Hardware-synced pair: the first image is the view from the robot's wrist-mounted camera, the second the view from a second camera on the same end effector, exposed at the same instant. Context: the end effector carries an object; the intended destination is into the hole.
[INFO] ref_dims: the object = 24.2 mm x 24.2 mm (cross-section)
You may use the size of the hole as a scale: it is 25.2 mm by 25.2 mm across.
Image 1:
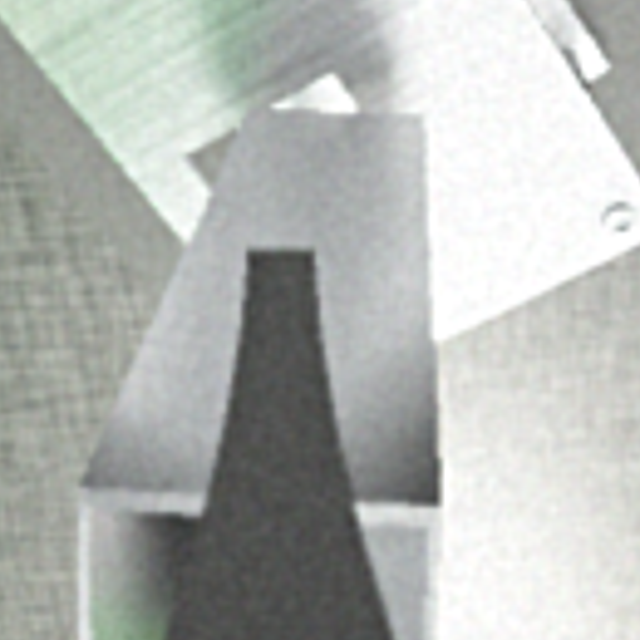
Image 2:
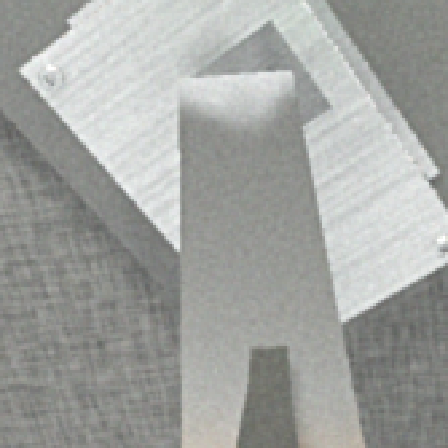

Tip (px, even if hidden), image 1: (335, 193)
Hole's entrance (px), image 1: (303, 179)
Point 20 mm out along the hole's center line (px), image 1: (304, 262)
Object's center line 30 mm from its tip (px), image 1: (323, 267)
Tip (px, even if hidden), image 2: (238, 118)
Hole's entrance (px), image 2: (258, 96)
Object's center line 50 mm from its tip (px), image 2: (255, 283)
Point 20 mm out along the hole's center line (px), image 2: (256, 127)
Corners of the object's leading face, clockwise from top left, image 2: (182, 79), (287, 72), (289, 154), (193, 161)
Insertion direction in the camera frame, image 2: [-0.01, -0.47, 0.88]
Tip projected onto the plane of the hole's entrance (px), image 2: (240, 107)
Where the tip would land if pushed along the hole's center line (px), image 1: (333, 164)

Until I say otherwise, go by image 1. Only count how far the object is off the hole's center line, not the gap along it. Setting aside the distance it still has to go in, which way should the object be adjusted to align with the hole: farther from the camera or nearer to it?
Farther

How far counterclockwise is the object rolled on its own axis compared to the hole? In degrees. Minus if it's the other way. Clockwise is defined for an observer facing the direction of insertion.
-33

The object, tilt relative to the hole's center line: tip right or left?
Right

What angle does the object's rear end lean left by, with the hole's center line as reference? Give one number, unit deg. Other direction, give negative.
4

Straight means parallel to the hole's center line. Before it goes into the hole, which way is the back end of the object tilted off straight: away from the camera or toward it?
The back end is tilted 17° toward the camera.
